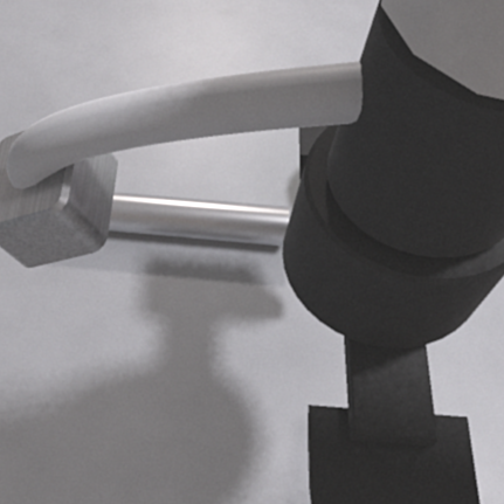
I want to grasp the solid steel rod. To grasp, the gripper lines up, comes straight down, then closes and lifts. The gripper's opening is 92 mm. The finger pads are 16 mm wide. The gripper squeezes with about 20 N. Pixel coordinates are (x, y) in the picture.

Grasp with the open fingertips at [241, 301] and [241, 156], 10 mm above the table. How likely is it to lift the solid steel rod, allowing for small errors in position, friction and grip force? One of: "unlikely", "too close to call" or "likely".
too close to call
